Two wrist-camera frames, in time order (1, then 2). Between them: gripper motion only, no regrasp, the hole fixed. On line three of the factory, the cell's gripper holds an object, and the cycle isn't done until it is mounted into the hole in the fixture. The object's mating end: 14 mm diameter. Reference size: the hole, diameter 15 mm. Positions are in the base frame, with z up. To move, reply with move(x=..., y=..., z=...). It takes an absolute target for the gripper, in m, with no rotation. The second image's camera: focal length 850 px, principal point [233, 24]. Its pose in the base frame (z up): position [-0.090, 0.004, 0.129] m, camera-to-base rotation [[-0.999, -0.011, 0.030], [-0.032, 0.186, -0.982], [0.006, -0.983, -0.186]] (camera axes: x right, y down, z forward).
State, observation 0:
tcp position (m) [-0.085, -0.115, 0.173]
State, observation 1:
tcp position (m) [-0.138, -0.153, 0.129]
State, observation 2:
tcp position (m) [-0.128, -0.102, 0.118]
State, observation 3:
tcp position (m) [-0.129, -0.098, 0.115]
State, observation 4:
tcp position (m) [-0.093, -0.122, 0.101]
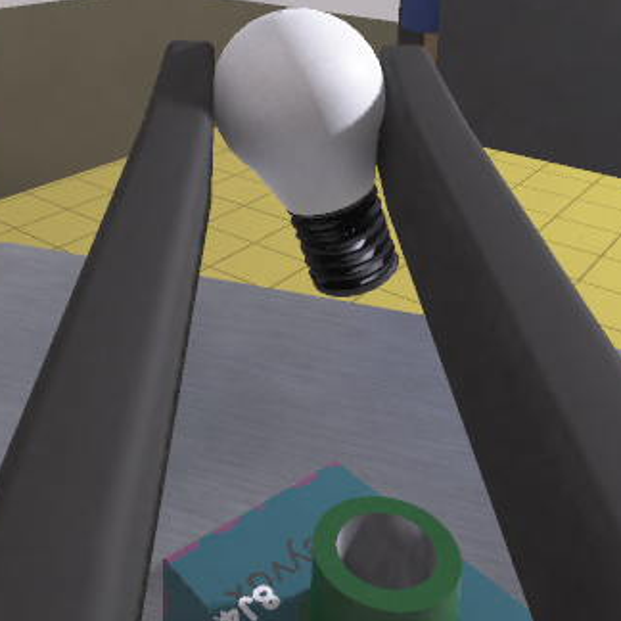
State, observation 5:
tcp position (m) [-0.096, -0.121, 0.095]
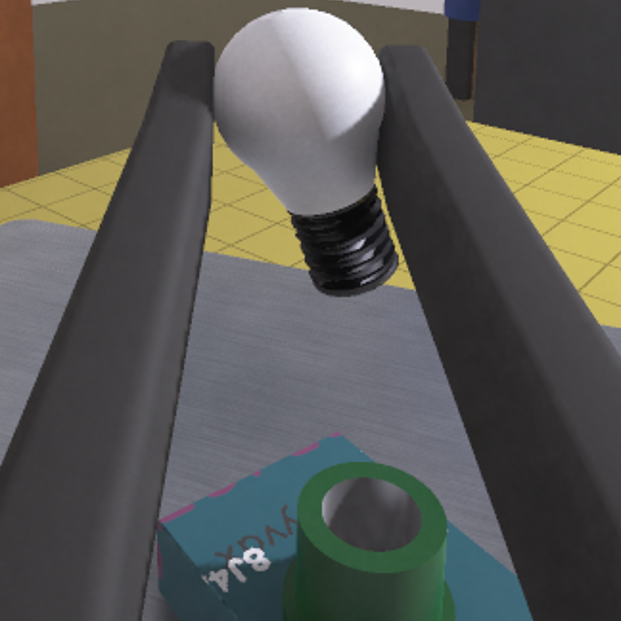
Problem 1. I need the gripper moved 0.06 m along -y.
move(x=-0.096, y=-0.181, z=0.095)
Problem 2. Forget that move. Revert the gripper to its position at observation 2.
move(x=-0.128, y=-0.102, z=0.118)
